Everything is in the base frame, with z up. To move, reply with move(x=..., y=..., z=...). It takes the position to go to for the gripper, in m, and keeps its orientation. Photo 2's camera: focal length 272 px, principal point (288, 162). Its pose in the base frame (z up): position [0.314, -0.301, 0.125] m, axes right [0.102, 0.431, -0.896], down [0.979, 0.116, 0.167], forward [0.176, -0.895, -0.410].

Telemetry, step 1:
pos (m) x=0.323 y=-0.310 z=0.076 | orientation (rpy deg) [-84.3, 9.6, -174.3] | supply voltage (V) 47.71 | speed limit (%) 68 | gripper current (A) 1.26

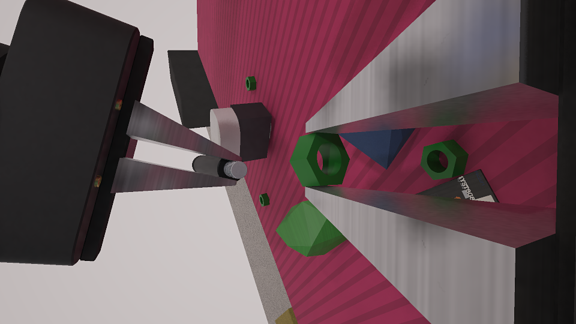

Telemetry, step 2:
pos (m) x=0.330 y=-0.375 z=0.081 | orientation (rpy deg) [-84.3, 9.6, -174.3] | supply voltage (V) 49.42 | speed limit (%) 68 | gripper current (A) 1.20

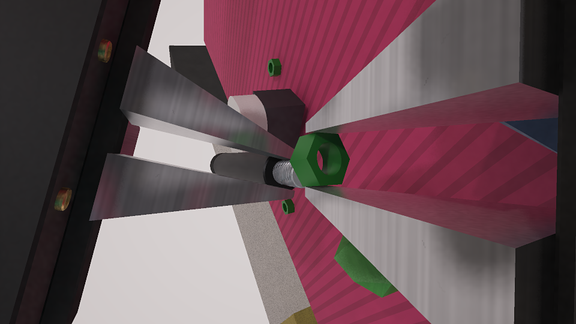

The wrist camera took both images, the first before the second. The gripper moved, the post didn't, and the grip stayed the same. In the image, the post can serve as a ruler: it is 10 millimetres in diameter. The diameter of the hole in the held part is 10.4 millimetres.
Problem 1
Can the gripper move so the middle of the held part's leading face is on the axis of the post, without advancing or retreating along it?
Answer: move(x=0.334, y=-0.375, z=0.082)
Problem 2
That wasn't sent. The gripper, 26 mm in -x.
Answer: move(x=0.304, y=-0.375, z=0.081)
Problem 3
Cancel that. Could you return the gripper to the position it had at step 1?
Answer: move(x=0.323, y=-0.310, z=0.076)
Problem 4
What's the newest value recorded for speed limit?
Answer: 68%
